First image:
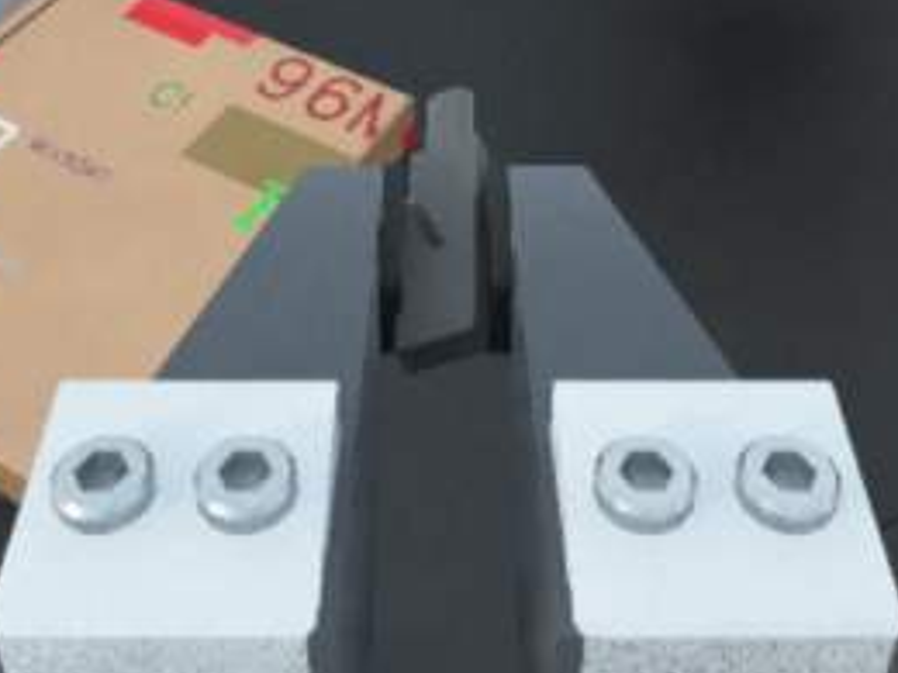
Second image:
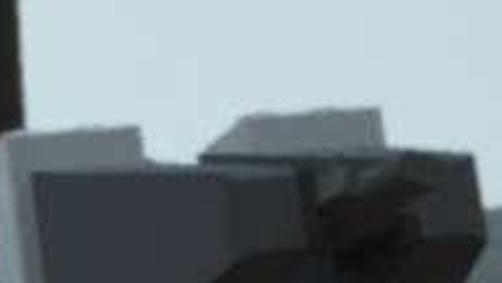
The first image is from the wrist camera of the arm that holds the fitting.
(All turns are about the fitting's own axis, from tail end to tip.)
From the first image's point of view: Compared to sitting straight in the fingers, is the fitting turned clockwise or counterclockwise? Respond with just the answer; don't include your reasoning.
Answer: Counterclockwise
